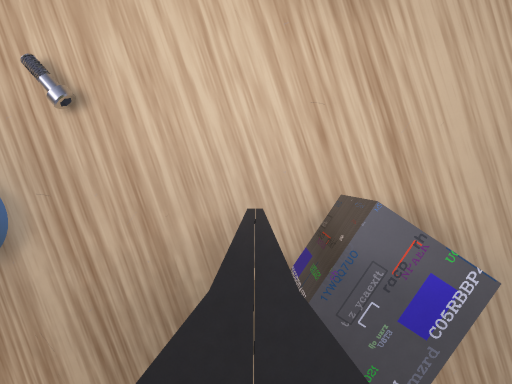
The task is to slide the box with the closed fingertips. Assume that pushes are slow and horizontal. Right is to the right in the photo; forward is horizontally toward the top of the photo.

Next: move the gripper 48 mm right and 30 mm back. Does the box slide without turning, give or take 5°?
Yes.
